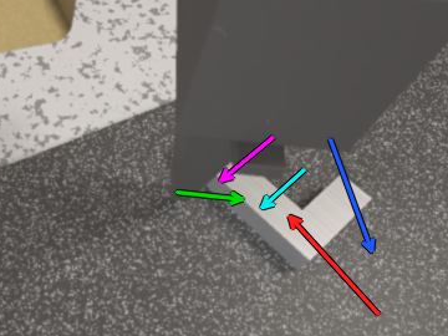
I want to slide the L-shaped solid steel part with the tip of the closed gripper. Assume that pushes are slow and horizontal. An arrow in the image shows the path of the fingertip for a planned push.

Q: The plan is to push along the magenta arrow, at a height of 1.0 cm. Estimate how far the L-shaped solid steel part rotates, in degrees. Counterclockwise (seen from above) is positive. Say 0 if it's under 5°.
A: 25
